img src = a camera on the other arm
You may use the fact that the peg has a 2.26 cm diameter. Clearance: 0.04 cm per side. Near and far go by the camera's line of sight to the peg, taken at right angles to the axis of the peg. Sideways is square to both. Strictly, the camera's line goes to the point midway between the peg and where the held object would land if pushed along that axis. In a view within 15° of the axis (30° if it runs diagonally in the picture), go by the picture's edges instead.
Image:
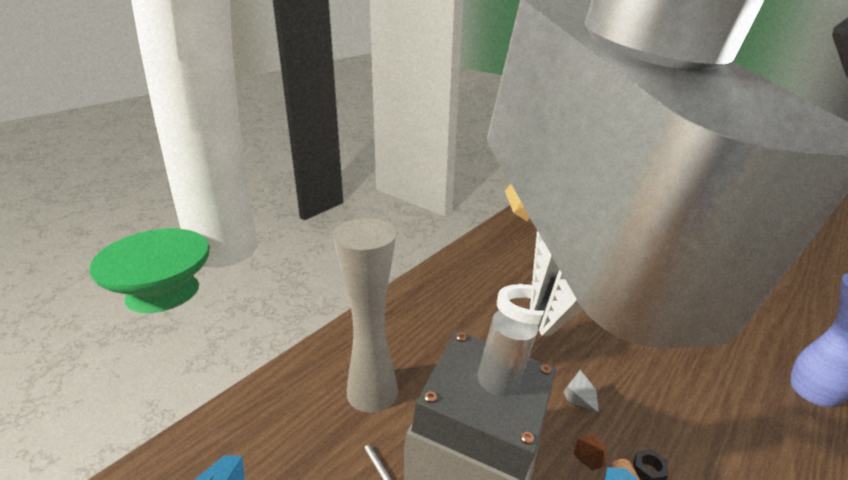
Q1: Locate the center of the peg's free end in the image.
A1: (515,323)
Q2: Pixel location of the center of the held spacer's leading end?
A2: (529,308)
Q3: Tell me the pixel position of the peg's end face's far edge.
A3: (519,310)
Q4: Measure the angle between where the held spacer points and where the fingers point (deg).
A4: 17
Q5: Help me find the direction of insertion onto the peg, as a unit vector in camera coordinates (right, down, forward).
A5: [-0.13, 0.83, 0.54]
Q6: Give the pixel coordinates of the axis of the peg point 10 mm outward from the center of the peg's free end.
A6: (519,308)
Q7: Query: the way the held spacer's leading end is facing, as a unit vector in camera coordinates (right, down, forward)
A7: [-0.07, 0.93, 0.35]
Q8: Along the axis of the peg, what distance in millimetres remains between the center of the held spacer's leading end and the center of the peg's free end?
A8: 11.8 mm
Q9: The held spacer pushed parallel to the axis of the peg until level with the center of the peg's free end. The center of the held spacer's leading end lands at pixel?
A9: (523,326)
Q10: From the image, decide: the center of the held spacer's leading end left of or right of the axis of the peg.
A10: right
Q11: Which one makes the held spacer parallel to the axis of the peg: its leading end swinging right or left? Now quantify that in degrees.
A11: 7° left
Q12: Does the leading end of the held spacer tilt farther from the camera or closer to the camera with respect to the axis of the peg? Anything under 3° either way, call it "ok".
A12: closer
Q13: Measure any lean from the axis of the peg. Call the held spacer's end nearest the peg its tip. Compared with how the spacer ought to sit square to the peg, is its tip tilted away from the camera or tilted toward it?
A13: Toward it
